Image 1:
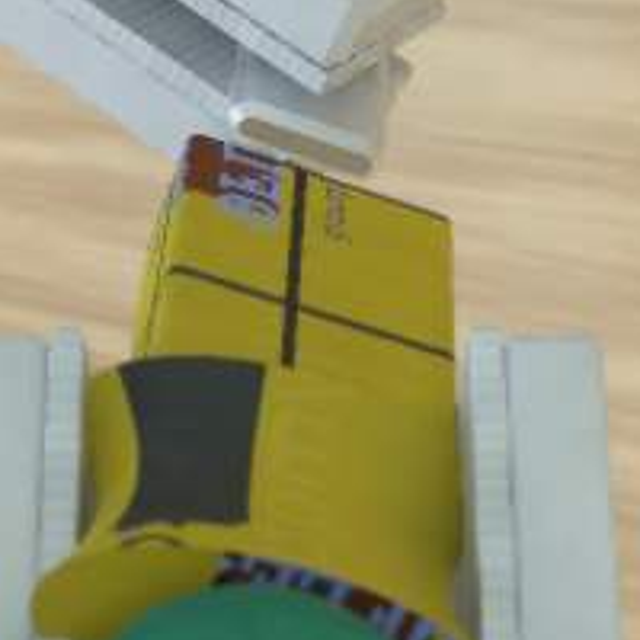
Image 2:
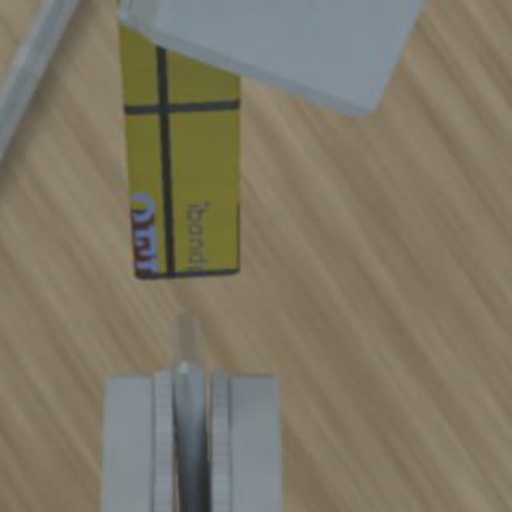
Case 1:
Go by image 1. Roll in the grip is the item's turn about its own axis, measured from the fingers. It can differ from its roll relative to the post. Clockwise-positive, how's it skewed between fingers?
+19°
